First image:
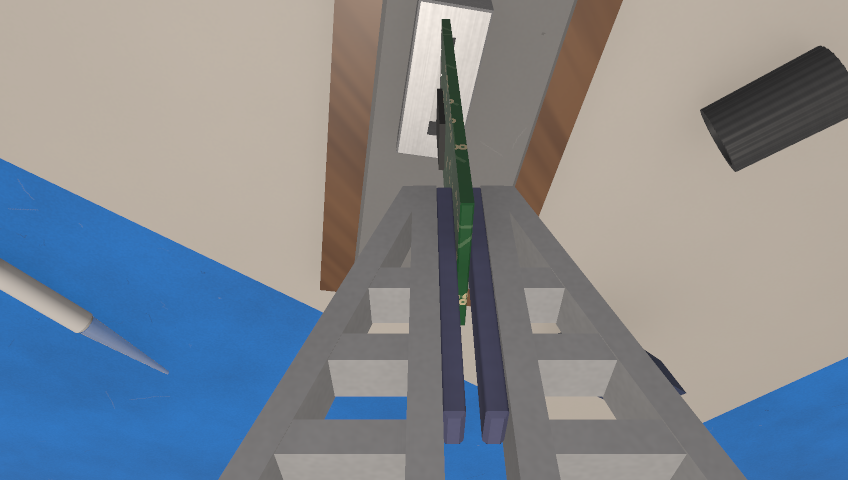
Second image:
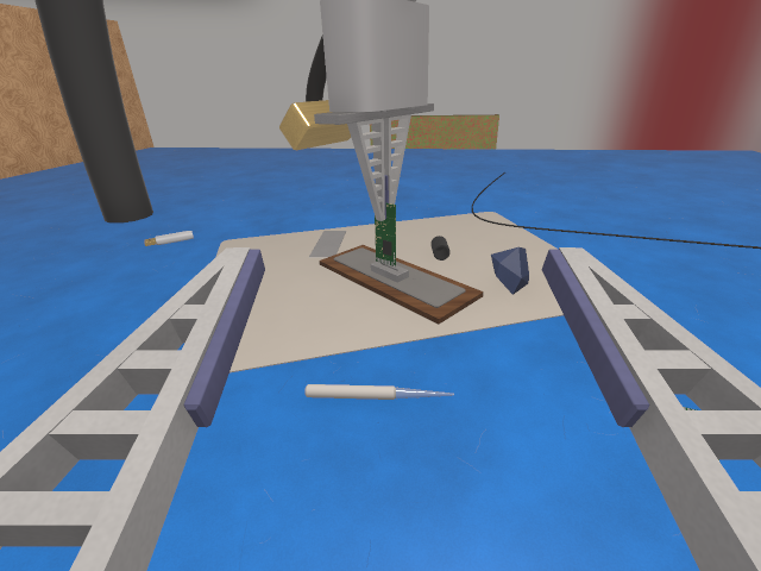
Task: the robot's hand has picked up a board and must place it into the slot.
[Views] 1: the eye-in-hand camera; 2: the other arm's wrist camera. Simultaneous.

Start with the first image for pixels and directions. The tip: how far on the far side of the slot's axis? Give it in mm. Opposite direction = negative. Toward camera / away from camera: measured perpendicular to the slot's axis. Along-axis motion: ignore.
-4.1

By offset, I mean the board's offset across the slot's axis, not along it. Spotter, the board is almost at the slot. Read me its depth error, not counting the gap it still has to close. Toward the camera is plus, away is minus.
+4.1 mm

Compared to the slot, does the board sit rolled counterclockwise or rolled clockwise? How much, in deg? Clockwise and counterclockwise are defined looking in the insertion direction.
counterclockwise, 9.1°

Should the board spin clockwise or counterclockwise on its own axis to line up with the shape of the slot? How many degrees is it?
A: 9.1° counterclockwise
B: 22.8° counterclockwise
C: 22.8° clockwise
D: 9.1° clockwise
D

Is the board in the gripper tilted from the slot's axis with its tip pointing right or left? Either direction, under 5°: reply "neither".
neither

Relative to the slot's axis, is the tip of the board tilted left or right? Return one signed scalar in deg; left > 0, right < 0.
0.9
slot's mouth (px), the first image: (440, 89)
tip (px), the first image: (444, 73)
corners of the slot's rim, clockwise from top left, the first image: (445, 36), (456, 37), (436, 135), (426, 134)
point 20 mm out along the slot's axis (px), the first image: (442, 141)
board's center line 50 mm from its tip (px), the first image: (460, 244)
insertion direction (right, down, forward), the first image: [0.00, -0.67, 0.74]
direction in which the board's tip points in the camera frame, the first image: [-0.02, -0.67, 0.74]
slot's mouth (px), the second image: (389, 266)
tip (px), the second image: (385, 263)
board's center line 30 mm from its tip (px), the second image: (385, 231)
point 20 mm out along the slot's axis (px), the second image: (388, 245)
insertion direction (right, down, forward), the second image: [0.03, 0.88, 0.47]
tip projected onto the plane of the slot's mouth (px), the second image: (385, 265)
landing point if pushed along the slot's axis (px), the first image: (444, 69)

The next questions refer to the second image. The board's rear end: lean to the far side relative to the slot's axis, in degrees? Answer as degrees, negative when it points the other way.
0.7
